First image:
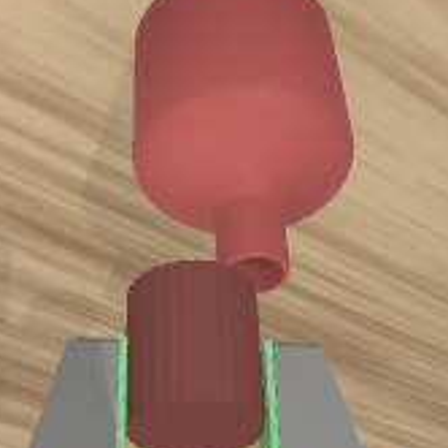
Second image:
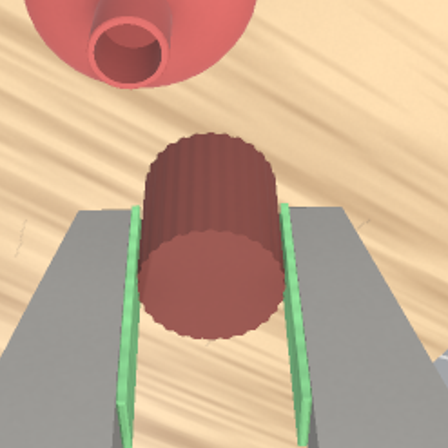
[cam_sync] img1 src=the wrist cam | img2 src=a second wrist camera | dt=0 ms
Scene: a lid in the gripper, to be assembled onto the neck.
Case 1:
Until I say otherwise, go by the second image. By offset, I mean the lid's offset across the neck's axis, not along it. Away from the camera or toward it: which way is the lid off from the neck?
away
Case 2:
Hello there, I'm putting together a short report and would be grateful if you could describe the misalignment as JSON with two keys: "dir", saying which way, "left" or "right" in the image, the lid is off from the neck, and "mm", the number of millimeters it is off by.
{"dir": "right", "mm": 11.4}
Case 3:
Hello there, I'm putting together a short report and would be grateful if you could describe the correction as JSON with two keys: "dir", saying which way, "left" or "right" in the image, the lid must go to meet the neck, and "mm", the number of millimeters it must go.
{"dir": "left", "mm": 11.4}
